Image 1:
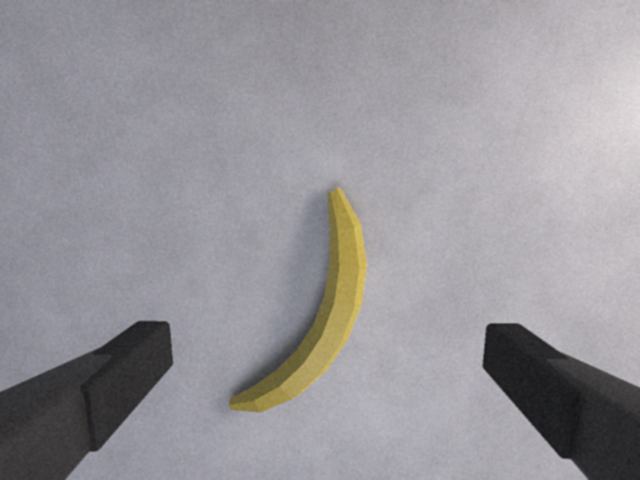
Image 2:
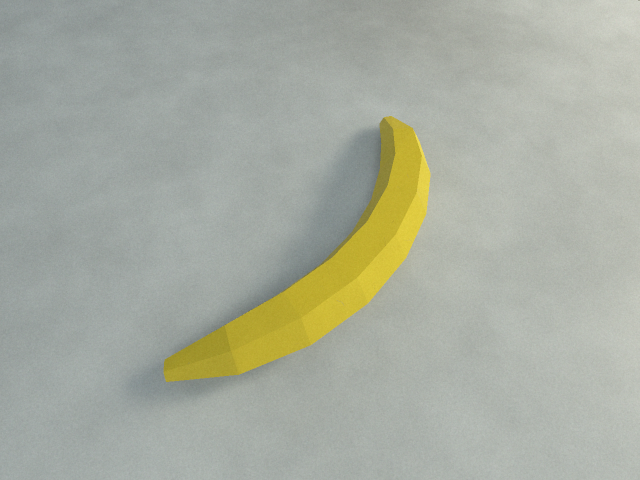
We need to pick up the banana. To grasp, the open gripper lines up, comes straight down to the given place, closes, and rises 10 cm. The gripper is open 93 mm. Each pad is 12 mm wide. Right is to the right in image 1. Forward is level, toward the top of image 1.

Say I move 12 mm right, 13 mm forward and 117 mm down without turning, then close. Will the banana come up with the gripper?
Yes
